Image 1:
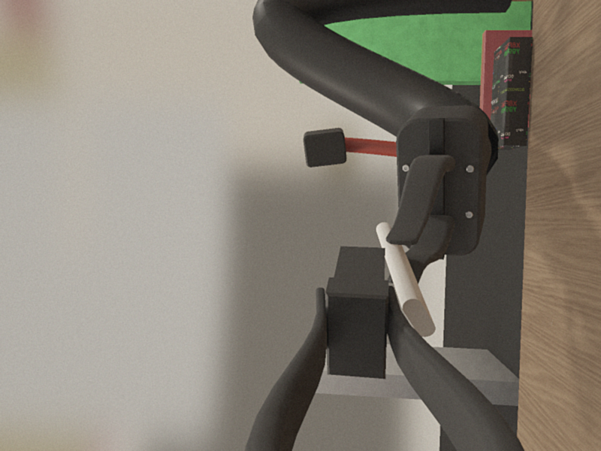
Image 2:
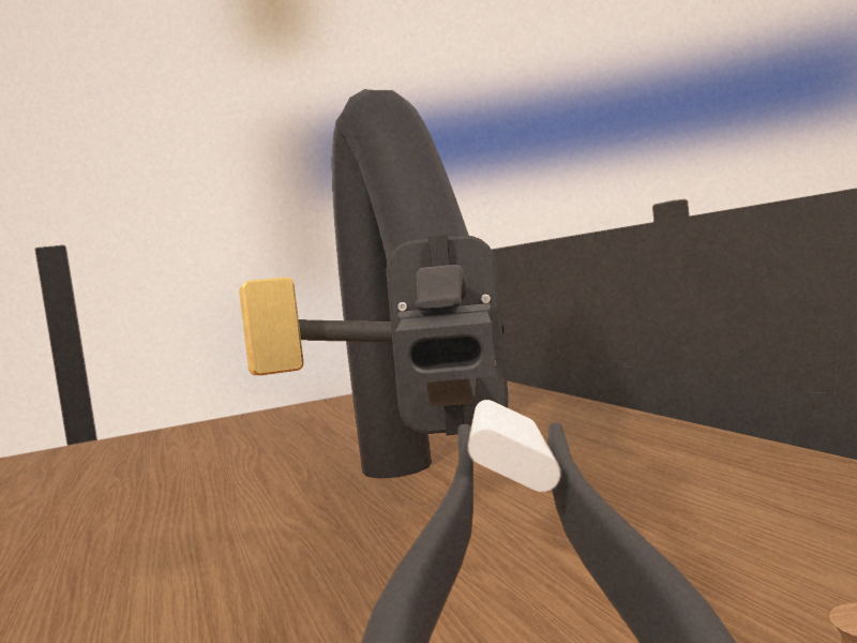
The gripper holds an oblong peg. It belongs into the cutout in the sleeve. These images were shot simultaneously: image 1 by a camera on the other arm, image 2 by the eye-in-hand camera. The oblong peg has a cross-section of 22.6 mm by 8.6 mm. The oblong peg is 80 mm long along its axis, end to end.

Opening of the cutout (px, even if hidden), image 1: [362, 281]
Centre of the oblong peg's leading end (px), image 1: [419, 318]
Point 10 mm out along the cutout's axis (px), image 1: [363, 270]
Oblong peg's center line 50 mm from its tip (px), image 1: [398, 263]
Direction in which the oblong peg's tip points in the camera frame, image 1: [0.01, 0.42, -0.91]
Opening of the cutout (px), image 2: [445, 353]
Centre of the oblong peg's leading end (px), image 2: [505, 421]
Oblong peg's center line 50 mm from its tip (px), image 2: [510, 441]
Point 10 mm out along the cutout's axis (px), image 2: [445, 359]
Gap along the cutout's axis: 1.7 mm
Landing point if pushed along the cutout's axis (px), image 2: [505, 419]
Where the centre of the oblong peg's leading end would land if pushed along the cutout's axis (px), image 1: [419, 320]
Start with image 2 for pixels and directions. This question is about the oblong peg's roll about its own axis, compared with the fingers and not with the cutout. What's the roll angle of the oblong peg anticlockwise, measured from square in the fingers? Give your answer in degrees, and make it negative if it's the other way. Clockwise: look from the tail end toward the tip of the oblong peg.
-26
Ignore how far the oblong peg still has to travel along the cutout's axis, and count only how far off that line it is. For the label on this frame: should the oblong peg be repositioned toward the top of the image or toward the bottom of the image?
Top
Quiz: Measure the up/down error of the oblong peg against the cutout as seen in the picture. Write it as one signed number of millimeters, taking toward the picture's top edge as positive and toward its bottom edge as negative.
-23.2 mm
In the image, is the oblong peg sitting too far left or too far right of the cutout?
Right
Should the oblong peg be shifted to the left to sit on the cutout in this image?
Yes
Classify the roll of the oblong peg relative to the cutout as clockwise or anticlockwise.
Clockwise
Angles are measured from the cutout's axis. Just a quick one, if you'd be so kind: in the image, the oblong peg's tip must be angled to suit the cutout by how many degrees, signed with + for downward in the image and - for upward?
-10°
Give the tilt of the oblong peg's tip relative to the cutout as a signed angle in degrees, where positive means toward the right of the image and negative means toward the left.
+3°
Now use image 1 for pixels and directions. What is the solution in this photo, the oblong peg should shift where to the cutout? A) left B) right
A
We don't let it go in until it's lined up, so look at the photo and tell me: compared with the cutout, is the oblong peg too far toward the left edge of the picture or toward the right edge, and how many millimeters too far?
Toward the right edge, 24.5 mm
